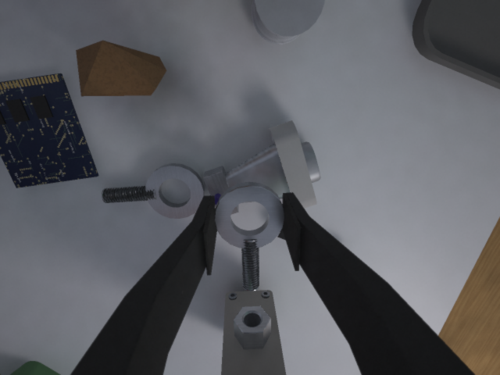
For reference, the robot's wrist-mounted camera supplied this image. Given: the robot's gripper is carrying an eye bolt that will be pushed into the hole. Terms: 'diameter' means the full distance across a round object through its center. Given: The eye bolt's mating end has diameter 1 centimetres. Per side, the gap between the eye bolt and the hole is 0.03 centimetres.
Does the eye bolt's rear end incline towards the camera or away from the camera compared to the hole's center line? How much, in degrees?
away, 1.3°

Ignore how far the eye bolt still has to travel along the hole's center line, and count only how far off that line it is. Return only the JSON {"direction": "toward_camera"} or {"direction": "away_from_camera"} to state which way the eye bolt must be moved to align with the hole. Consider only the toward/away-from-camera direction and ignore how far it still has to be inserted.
{"direction": "toward_camera"}

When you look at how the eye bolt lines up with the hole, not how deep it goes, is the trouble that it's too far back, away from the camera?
Yes

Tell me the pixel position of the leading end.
[251, 285]

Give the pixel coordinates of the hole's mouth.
[252, 318]

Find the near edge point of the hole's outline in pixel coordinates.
[252, 325]

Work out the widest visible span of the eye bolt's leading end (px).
16 px

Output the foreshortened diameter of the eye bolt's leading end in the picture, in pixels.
11 px

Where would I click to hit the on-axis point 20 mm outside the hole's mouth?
[251, 292]

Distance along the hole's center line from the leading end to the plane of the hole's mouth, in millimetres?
22.5 mm

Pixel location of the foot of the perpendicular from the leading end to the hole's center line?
[251, 289]
